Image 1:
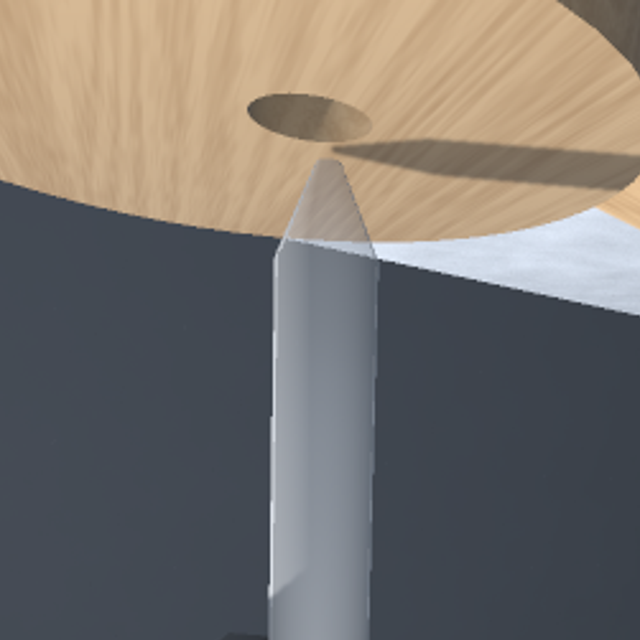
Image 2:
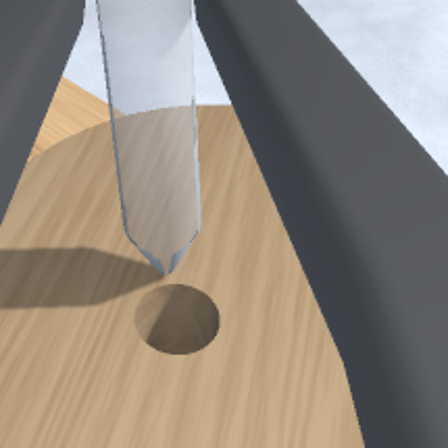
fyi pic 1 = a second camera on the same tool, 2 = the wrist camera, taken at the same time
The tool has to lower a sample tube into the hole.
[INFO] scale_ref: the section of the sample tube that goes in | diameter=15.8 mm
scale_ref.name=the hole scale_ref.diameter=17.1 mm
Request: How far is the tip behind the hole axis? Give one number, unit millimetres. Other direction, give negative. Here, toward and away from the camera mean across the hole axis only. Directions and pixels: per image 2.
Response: +11

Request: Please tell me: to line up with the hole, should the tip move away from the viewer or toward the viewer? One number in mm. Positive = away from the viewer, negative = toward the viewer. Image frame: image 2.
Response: -11

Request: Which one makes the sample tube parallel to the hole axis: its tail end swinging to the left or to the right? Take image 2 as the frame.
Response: right

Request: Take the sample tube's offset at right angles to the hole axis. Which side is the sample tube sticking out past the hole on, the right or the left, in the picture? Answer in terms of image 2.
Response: left

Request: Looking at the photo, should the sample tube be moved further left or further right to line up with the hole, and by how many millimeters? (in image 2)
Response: Further right, 2 mm

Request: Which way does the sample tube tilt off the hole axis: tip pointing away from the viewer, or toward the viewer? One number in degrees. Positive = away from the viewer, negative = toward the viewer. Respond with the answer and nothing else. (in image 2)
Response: +7

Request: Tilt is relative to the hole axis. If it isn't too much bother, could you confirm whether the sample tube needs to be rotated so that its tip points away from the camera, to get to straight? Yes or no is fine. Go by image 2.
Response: No
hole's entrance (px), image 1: (310, 119)
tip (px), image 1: (328, 164)
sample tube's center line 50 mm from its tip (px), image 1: (321, 496)
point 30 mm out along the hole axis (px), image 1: (295, 346)
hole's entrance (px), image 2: (177, 317)
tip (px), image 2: (166, 266)
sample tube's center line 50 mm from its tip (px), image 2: (150, 85)
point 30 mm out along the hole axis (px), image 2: (178, 200)
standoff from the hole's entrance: 2 mm
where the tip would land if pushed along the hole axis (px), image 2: (166, 273)
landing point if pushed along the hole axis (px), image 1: (329, 149)
